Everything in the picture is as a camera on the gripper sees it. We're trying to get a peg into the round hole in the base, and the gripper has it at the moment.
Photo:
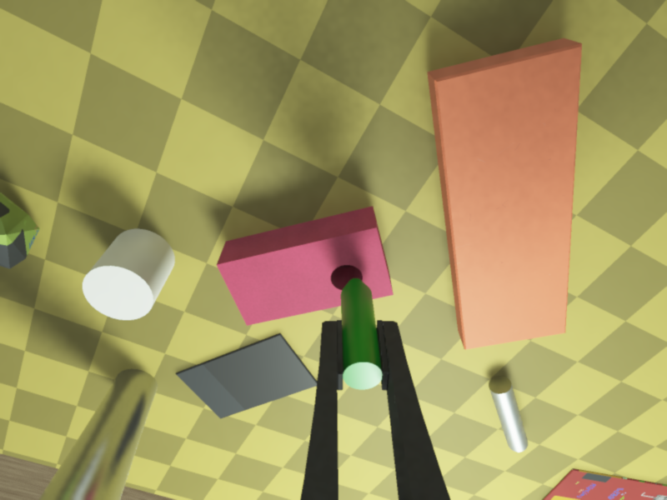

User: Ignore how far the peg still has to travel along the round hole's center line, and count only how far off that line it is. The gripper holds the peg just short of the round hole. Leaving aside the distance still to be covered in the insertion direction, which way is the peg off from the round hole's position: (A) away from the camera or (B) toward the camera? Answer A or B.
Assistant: A
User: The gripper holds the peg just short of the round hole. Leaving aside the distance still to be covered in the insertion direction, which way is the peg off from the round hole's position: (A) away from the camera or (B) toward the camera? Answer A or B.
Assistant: A
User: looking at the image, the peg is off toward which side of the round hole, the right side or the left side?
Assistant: the right side
